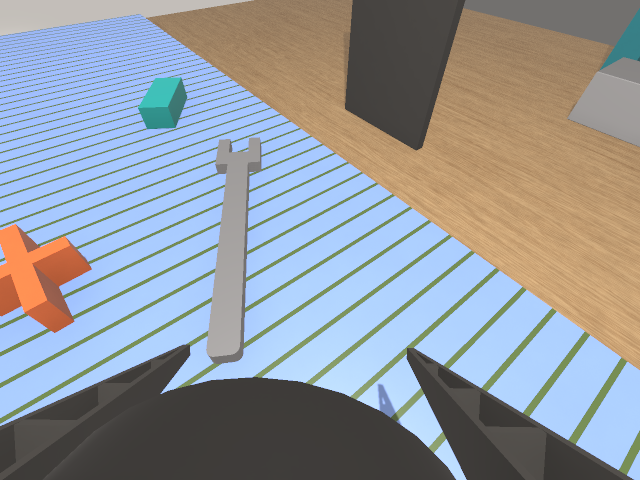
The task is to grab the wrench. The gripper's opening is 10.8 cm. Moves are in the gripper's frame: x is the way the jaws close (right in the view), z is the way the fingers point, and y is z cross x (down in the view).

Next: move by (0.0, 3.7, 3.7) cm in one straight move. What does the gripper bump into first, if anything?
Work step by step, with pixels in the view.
Path of the gripper's tip: (298, 351) to (302, 383)
Height above the table: 8.1 cm to 2.9 cm
Nothing is in the way.
Answer: Nothing

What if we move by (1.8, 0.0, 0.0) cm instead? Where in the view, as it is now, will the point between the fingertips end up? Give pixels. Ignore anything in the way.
(335, 351)

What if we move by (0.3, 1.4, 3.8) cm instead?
(307, 348)
